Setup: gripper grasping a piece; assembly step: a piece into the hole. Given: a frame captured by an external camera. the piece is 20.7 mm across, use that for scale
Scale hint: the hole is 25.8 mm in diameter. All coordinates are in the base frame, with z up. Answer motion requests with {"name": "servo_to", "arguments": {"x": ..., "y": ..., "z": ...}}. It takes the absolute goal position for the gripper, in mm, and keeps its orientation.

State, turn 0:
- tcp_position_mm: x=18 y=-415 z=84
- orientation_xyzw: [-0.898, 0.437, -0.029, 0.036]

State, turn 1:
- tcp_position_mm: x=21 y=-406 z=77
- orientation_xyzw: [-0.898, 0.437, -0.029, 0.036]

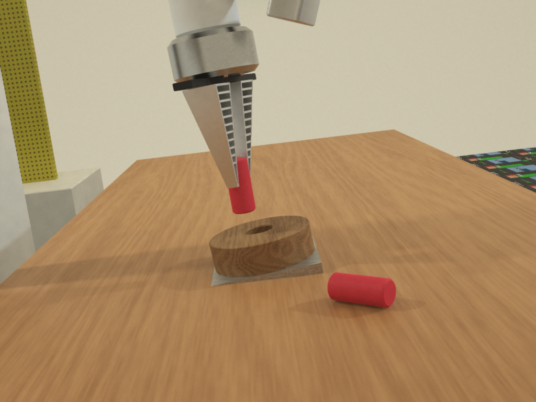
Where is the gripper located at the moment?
x=21 y=-406 z=77
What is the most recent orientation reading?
[-0.898, 0.437, -0.029, 0.036]
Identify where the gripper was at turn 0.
x=18 y=-415 z=84
